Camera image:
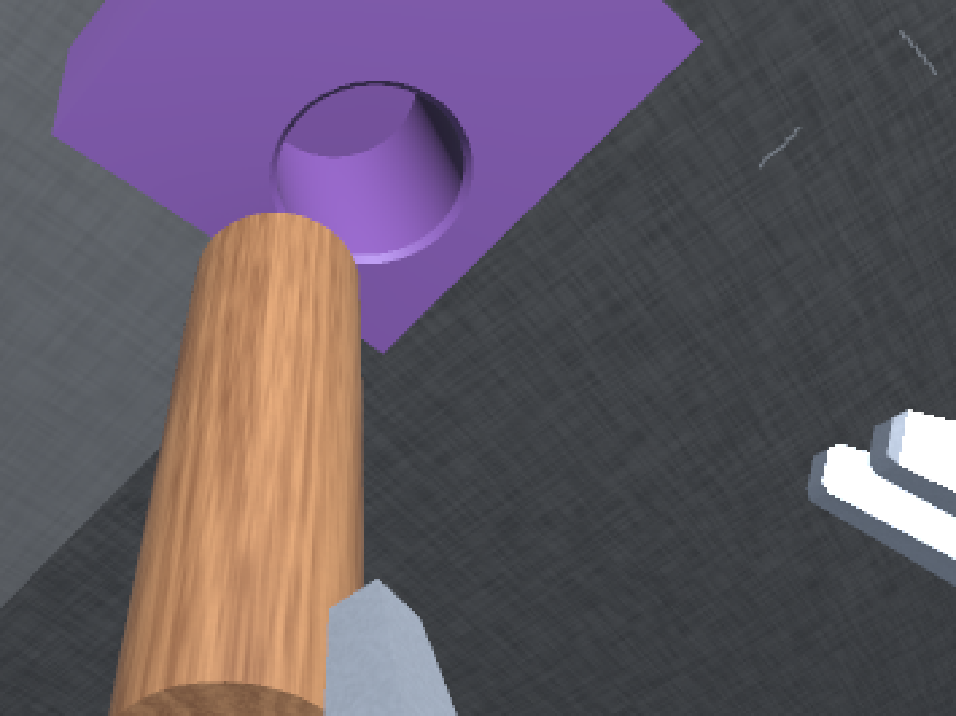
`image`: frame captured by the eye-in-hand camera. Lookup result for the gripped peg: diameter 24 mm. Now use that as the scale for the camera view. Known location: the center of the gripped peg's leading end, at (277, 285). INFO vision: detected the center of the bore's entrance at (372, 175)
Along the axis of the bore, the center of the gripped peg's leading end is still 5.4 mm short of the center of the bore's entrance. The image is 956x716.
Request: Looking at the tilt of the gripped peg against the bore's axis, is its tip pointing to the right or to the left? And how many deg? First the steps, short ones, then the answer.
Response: Tip at (277, 285)
50 mm back along its center line: (256, 507)
If it were straight, that would be at (315, 505)
The difference has a component of 57.5 px to the left
At about 8.84 px/mm, that's 57.5 / 8.84 = 6.5 mm
Its tail end leans asin(6.5 / 50) = 7° that way, so its tip points to the right
Answer: Right, 7°
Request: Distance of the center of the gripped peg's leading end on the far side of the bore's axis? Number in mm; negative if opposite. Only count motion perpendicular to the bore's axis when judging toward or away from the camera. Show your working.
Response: Tip at (277, 285), bore at (372, 175)
Gap along the axis ≈ 5.4 mm
Pushed straight in, it lands at (274, 267)
Its miss has a component of 64.9 px further from the camera
Scale that way ≈ 5.98 px/mm
Offset = 64.9 / 5.98 = 10.9 mm
Answer: 10.9
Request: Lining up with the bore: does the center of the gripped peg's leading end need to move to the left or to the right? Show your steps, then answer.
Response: Tip at (277, 285), bore at (372, 175)
Gap along the axis ≈ 5.4 mm
Pushed straight in, it lands at (274, 267)
Its miss has a component of 119.1 px to the left
Scale that way ≈ 6.82 px/mm
Offset = 119.1 / 6.82 = 17.5 mm
Answer: Right
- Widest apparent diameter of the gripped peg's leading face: 164 px
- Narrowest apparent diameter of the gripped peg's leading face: 140 px
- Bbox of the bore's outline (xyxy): [277, 87, 465, 258]
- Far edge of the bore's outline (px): (391, 255)
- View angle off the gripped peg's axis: 30°
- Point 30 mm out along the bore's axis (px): (409, 275)
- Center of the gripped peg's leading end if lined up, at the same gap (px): (378, 191)
